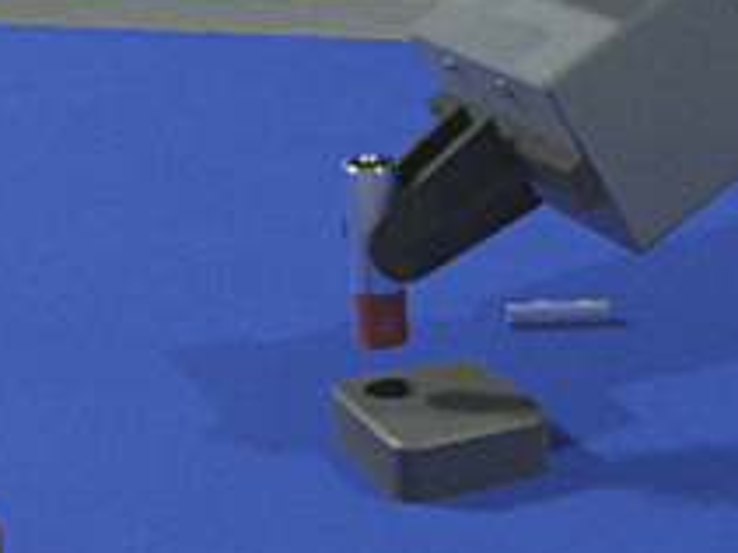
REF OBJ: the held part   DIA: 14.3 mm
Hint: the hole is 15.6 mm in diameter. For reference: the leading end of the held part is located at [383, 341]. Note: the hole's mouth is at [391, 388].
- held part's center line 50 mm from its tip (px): [370, 161]
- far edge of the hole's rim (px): [390, 378]
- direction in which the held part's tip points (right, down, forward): [0.04, 0.93, 0.37]
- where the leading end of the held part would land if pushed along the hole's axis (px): [385, 393]
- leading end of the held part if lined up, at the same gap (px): [389, 336]
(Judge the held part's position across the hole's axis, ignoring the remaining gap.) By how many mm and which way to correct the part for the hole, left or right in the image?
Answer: 1.7 mm right
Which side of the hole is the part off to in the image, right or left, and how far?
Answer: Left, 1.7 mm
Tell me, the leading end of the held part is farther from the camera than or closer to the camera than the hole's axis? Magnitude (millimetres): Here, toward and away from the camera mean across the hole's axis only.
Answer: Hard to tell from this view: somewhere between 9.0 mm closer and 2.0 mm farther. I'd look again from closer, or from another side.
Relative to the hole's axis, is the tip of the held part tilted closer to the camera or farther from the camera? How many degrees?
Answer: farther, 0.6°
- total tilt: 1.7°
